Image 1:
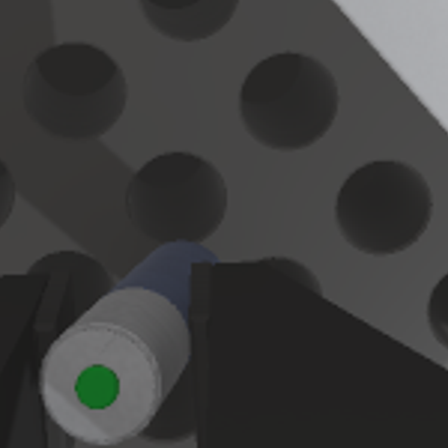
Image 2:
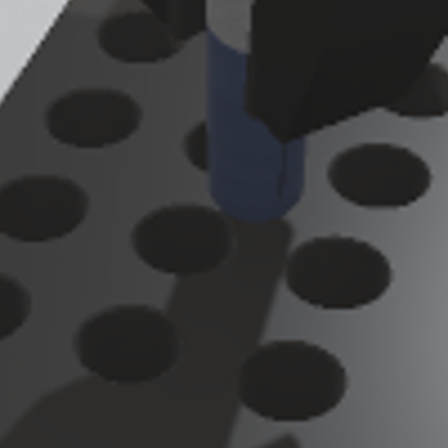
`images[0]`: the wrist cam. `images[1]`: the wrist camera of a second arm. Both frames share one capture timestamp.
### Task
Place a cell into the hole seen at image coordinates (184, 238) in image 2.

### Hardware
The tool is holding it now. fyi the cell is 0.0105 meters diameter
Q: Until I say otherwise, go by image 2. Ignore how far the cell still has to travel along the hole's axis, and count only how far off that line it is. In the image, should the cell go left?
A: Yes
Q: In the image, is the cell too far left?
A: No
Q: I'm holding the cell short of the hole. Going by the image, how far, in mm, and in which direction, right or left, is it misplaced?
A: 7.8 mm, right
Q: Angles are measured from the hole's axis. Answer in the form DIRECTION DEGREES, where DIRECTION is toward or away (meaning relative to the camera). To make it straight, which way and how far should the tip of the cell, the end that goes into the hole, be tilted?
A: toward 14
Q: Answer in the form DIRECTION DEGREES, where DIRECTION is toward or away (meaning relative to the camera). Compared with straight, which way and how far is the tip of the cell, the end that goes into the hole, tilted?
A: away 14
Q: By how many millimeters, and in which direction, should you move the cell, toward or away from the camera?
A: 5.1 mm toward the camera
